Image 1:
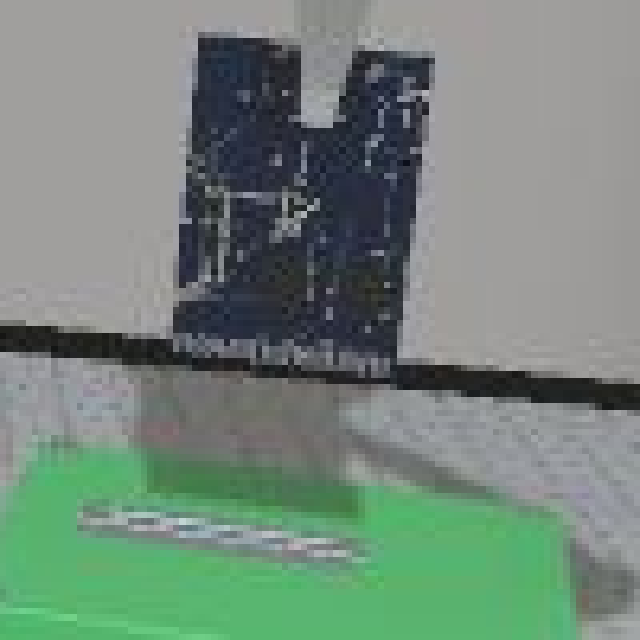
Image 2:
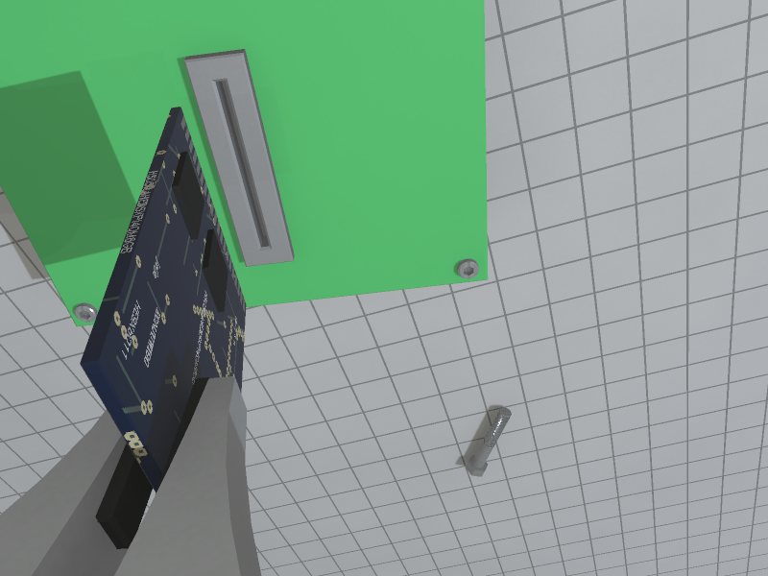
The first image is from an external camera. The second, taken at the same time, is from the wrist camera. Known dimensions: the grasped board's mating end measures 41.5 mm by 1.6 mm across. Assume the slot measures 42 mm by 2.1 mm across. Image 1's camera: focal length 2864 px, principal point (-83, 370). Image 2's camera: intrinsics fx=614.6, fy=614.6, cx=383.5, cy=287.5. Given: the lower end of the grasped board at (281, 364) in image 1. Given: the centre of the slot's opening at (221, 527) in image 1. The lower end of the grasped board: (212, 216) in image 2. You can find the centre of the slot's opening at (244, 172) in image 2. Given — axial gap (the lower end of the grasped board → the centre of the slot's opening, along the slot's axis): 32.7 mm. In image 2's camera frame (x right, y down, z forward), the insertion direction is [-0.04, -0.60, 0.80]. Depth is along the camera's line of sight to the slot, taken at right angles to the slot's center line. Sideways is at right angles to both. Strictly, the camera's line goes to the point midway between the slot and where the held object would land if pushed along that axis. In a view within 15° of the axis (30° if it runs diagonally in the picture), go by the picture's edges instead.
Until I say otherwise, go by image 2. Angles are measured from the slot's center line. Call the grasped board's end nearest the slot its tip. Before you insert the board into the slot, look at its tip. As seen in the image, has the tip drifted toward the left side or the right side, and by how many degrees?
The left side, 6 degrees
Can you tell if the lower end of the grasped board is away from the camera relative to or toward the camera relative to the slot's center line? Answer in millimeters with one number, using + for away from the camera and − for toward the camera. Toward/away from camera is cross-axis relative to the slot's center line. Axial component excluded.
-6
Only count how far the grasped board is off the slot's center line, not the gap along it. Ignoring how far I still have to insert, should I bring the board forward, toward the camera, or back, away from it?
I should bring it back.
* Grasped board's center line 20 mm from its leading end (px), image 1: (292, 260)
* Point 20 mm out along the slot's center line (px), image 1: (234, 424)
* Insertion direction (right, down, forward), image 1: [-0.10, 0.97, 0.23]
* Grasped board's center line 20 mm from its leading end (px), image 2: (203, 281)
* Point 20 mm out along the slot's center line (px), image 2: (230, 215)
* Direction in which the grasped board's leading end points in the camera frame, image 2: [-0.14, -0.59, 0.79]
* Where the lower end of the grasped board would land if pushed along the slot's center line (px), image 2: (239, 143)
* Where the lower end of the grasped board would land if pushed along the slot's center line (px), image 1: (259, 534)
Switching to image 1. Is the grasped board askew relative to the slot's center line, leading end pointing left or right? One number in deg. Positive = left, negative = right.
-1
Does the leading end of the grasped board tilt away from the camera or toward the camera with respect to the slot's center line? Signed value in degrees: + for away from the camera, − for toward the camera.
6
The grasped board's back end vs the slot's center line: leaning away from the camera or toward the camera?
Toward
